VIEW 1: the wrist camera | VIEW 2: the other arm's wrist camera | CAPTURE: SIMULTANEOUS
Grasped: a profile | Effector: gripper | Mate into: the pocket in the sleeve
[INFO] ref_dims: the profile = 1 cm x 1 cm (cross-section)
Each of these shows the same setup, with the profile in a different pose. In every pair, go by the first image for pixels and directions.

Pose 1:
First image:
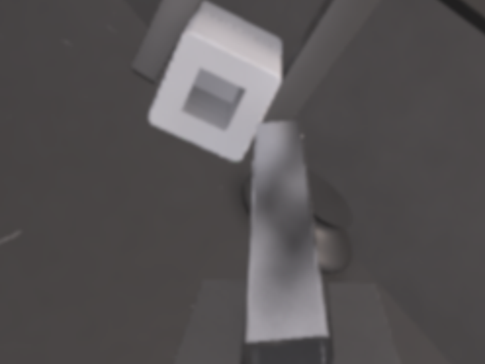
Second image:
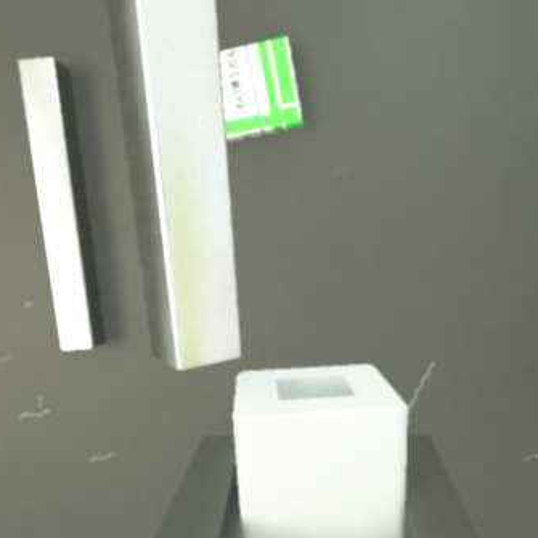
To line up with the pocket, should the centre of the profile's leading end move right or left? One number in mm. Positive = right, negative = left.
-16.0
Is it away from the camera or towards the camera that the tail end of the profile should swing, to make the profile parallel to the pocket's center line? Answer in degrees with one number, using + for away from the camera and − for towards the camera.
2
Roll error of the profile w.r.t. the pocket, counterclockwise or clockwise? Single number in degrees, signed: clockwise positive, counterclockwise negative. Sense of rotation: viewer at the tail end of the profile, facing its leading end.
-32
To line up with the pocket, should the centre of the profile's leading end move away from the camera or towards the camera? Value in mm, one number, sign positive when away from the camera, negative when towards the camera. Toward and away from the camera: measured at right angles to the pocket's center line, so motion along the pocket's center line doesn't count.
-5.5
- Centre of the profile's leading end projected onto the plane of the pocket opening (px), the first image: (280, 134)

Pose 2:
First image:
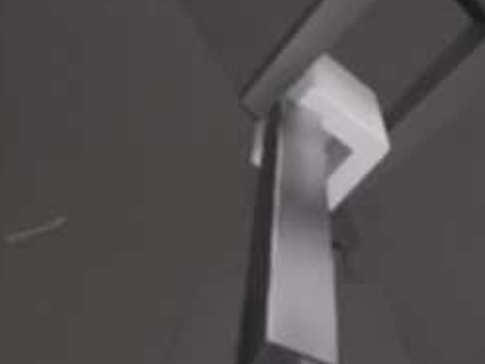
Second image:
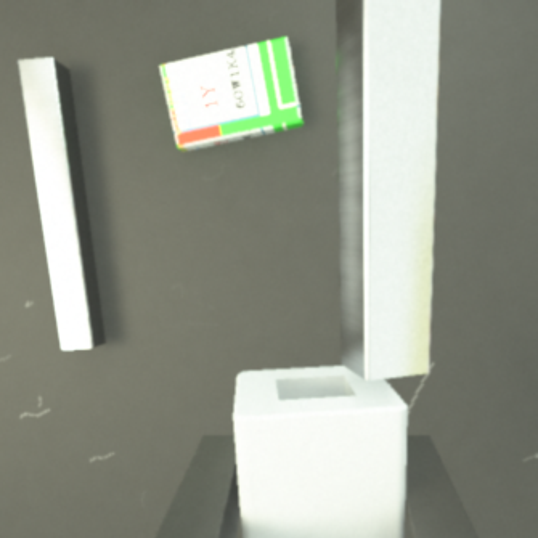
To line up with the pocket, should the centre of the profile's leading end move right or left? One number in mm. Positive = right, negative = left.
6.0
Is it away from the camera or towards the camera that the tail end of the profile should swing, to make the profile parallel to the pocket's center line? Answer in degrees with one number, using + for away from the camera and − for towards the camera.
0
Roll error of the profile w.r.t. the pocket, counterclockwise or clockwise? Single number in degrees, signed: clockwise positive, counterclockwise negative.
-12
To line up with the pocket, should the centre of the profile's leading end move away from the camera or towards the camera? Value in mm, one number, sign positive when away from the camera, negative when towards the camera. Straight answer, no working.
8.6
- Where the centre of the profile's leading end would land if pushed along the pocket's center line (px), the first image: (292, 119)

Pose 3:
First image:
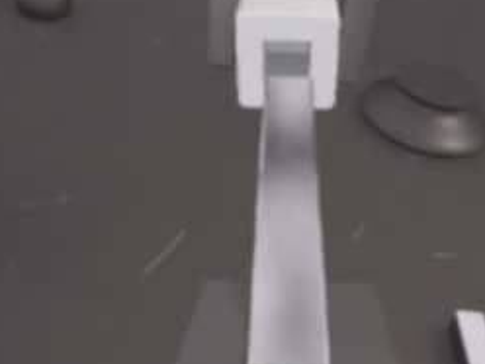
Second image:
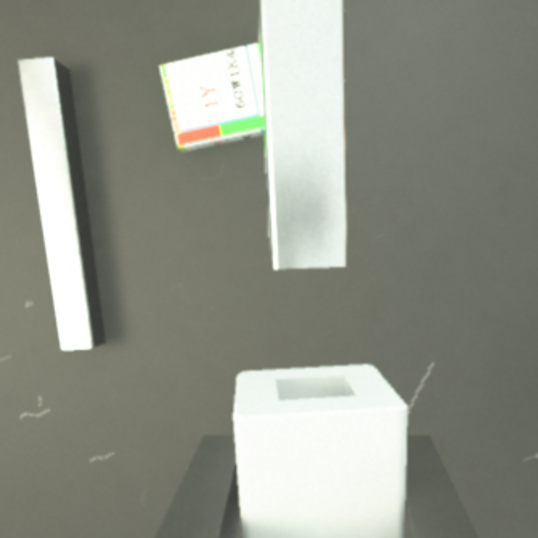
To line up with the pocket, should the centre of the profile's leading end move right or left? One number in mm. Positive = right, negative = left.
-0.4
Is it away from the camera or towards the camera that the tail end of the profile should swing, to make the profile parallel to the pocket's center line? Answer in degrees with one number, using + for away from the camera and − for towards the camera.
0
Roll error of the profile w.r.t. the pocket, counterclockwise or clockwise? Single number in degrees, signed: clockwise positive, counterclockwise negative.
0
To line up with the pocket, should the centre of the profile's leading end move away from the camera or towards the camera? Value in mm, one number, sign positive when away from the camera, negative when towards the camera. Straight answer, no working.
-0.3
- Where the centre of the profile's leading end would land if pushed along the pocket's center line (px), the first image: (288, 64)

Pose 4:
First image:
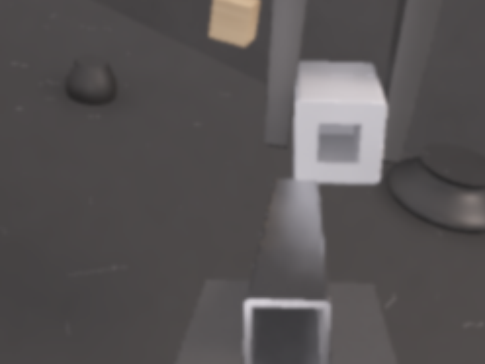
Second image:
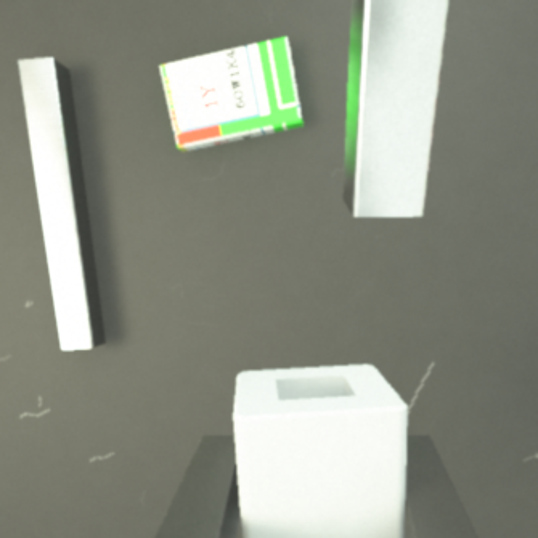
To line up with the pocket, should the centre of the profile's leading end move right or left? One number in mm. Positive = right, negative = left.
11.3
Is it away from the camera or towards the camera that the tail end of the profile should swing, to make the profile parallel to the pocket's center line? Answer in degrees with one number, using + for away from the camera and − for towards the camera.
16
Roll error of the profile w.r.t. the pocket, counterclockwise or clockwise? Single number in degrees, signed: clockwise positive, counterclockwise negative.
0
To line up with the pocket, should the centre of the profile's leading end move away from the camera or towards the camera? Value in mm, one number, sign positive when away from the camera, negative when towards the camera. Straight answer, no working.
-2.5
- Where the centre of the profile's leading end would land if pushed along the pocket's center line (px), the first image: (296, 155)

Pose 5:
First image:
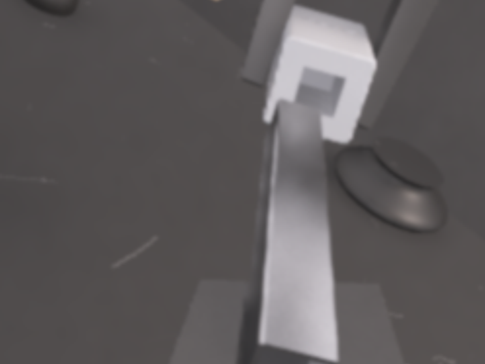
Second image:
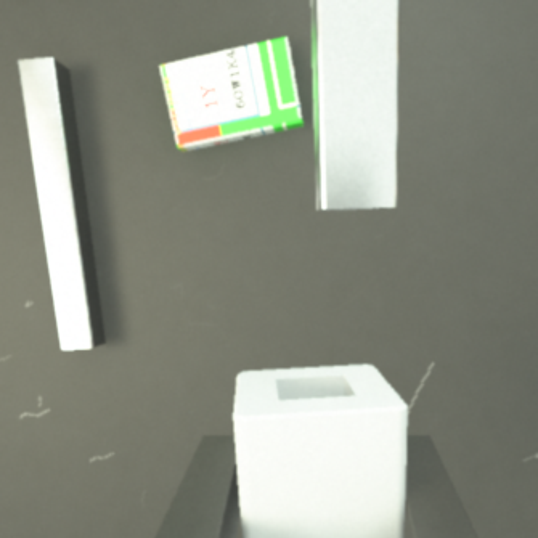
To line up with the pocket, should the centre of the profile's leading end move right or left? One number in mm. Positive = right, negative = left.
6.2
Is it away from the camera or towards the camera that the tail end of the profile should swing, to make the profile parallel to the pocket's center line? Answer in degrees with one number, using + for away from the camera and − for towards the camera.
0
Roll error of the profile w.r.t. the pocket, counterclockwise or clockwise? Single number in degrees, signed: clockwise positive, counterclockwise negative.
3
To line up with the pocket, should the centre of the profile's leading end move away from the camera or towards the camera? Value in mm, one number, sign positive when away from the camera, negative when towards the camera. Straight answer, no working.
1.9
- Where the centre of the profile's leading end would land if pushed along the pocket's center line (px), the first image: (294, 85)

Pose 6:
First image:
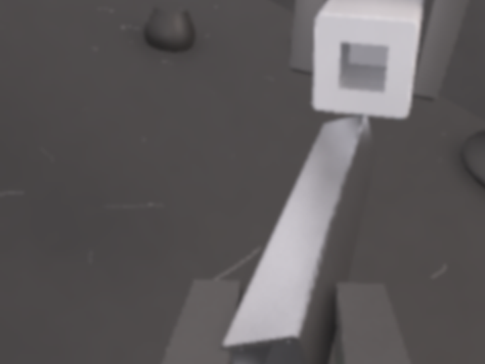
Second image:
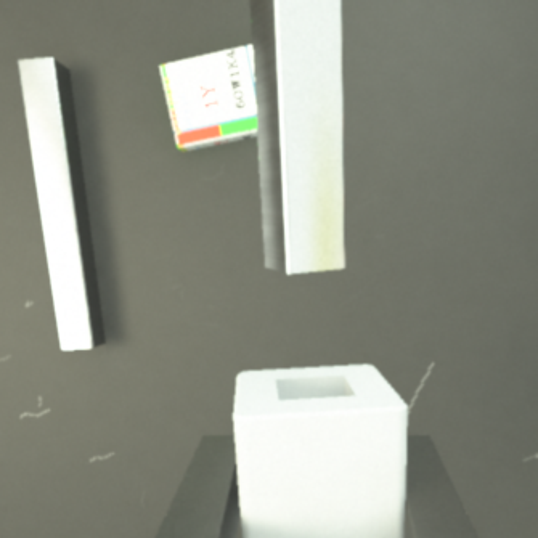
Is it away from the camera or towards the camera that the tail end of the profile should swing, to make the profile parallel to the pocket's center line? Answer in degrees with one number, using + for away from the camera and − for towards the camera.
3
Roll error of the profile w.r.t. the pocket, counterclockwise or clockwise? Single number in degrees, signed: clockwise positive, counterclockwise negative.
-20
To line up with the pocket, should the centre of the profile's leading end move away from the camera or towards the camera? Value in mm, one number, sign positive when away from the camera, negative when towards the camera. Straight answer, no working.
-10.7
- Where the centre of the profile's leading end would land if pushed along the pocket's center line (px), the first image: (358, 112)
